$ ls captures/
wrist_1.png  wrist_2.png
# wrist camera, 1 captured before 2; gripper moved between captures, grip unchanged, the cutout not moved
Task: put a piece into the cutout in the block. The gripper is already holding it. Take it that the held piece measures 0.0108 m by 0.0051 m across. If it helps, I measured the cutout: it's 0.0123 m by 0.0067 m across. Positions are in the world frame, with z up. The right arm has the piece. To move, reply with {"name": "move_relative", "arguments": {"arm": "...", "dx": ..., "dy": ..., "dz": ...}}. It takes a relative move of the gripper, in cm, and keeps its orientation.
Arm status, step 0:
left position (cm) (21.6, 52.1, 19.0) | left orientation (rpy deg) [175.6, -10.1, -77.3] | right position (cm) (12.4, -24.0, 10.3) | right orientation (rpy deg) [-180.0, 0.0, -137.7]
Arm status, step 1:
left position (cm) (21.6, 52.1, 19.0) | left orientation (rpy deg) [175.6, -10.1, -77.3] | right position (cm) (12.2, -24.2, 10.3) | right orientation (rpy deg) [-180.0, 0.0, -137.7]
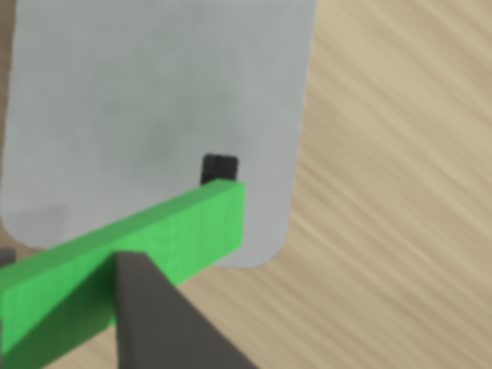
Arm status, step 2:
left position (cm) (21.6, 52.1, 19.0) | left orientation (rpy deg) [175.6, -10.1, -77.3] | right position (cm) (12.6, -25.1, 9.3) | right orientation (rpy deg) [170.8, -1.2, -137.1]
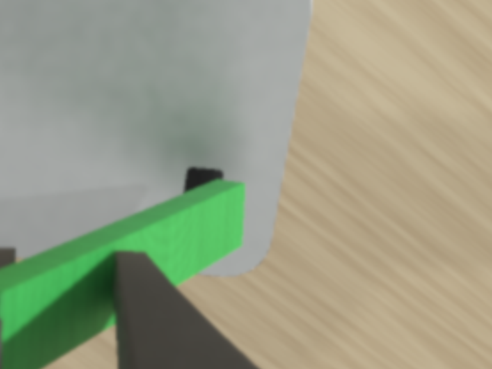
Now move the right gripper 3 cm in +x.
{"name": "move_relative", "arguments": {"arm": "right", "dx": 3.0, "dy": 0.0, "dz": 0.0}}
